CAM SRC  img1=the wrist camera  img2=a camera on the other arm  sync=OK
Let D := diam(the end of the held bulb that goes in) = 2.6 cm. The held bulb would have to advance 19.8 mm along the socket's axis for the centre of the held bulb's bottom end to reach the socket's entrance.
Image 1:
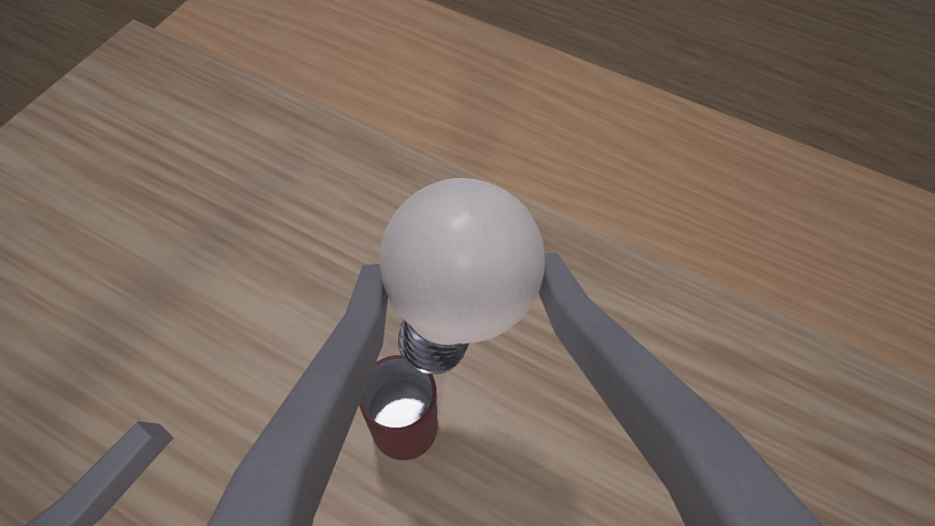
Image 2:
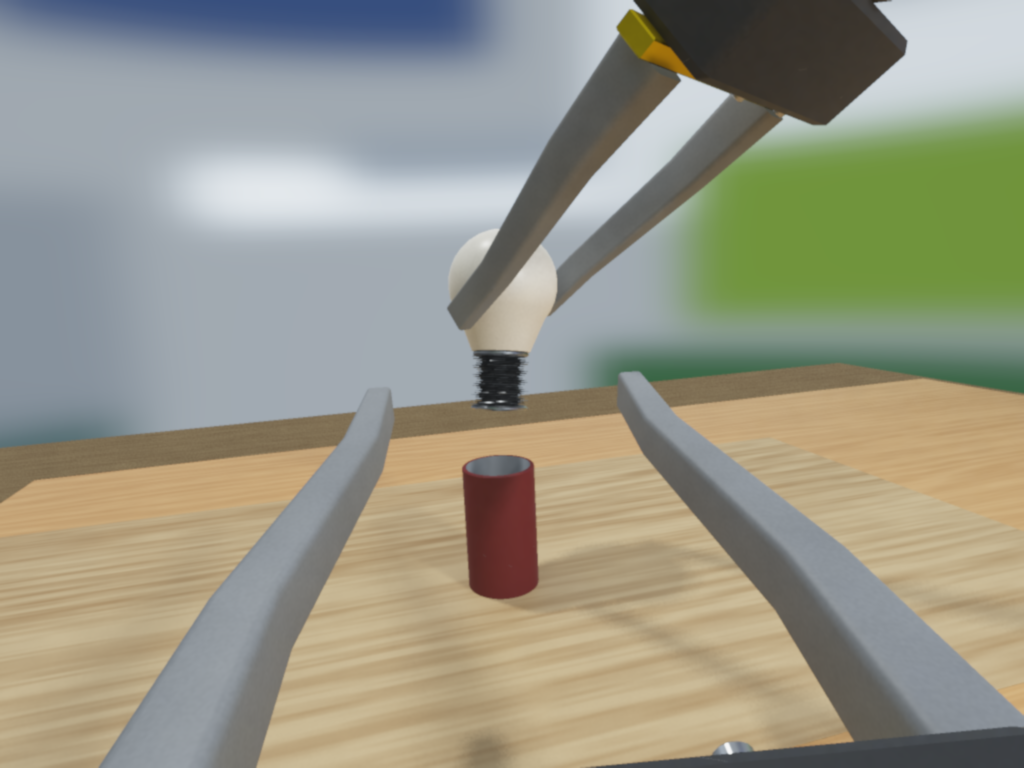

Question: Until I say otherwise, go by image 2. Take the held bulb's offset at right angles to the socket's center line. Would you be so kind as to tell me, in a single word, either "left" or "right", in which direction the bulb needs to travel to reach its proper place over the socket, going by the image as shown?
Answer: left

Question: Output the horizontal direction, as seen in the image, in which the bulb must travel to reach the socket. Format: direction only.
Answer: left

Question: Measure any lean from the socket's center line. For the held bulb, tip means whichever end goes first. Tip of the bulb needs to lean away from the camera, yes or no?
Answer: Yes

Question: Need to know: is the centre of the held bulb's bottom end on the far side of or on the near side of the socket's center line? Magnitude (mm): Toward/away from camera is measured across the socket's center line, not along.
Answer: far side, 18 mm

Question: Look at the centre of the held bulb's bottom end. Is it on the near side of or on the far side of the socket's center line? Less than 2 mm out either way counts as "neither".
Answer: far side

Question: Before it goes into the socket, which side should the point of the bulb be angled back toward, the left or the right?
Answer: It should be angled back toward the right.

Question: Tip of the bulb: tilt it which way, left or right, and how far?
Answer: 4.5° to the right
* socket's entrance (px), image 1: (397, 392)
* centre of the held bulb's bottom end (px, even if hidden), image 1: (431, 343)
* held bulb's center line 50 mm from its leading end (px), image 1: (458, 271)
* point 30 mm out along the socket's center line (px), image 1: (391, 365)
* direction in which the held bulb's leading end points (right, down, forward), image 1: [-0.21, 0.55, 0.81]
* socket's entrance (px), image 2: (498, 465)
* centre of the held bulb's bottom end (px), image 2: (499, 409)
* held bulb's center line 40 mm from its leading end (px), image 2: (501, 320)
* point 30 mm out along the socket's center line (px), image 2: (494, 395)
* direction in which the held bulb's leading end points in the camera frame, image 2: [-0.03, 1.00, 0.00]
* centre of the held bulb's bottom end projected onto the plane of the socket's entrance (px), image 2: (501, 452)
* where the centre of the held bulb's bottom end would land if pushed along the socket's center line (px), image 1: (432, 362)

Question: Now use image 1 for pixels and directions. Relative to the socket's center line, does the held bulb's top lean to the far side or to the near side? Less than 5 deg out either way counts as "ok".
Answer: ok

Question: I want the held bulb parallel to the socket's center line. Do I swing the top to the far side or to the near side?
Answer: near side

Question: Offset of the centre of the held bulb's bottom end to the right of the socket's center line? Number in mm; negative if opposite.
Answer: 15

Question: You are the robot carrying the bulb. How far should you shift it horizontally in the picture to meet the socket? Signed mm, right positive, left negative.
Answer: -15 mm
